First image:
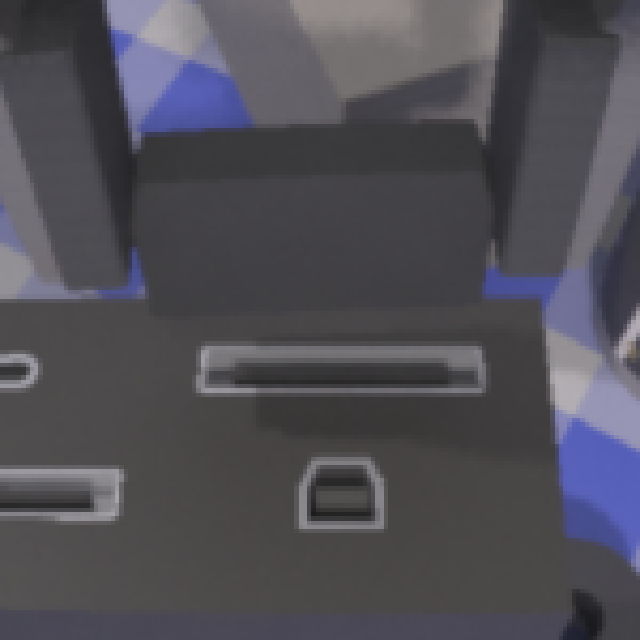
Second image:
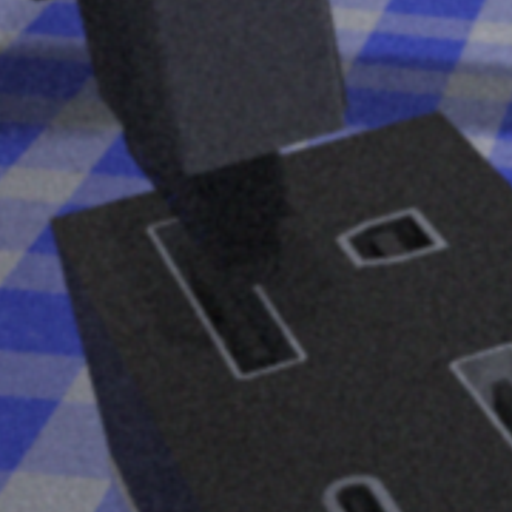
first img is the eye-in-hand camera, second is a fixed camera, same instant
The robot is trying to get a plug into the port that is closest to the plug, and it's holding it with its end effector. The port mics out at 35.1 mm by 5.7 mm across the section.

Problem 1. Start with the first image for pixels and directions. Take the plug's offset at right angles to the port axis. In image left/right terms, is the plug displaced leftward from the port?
Yes
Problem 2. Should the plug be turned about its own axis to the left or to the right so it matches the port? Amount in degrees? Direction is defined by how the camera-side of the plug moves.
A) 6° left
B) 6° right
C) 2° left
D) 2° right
C
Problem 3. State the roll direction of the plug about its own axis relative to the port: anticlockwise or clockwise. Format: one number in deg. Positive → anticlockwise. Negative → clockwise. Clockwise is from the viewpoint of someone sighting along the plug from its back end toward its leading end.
2
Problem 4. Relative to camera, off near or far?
Far
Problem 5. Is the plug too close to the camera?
No.
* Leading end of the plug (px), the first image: [317, 317]
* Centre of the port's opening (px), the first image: [341, 369]
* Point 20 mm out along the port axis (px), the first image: [341, 271]
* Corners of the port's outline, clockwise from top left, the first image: [204, 350], [478, 351], [481, 389], [202, 388]
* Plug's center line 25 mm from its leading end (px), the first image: [310, 173]
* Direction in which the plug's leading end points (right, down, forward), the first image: [0.03, 0.47, 0.88]
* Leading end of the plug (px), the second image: [203, 212]
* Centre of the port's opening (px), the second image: [222, 289]
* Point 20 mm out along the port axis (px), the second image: [182, 111]
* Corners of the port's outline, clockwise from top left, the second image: [151, 228], [204, 213], [301, 358], [242, 377]
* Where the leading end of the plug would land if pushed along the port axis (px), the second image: [223, 303]
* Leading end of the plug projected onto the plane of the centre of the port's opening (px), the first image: [319, 365]
